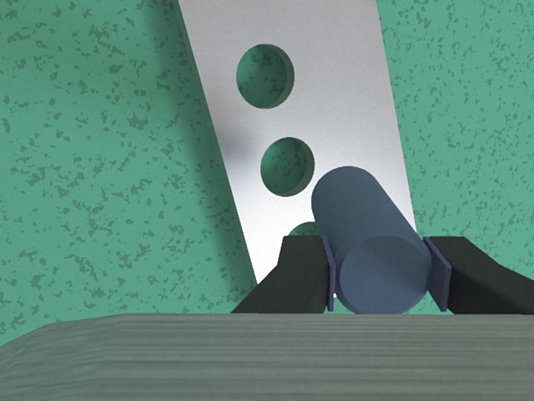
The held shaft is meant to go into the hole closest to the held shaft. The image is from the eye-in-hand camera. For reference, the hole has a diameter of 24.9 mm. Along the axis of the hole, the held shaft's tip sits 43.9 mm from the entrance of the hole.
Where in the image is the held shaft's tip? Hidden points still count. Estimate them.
x=346, y=199
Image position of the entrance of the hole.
x=288, y=167
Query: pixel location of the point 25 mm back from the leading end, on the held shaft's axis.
x=357, y=223
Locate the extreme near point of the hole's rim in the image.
x=262, y=157
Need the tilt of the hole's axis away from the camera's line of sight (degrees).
27
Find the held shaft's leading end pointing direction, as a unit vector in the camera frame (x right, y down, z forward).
[-0.01, -0.29, 0.96]
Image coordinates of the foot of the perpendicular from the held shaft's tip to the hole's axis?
x=343, y=186
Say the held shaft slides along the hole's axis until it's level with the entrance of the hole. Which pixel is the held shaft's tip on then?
x=290, y=178
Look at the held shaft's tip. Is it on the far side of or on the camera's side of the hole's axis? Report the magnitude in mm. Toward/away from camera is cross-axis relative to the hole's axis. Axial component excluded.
2.6 mm to the far side
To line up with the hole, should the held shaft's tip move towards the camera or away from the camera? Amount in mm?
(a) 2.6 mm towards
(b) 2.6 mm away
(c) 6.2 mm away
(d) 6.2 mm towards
a
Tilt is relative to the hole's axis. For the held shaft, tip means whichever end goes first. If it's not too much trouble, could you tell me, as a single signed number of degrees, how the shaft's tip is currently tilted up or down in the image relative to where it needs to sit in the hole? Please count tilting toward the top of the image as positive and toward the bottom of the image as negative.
+12°
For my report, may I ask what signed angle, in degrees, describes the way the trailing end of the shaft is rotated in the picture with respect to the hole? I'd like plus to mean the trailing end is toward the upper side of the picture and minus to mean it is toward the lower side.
-12°
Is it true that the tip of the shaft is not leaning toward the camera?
Yes
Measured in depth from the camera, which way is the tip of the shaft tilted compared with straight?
Away from the camera
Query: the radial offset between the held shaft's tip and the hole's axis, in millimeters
4.7
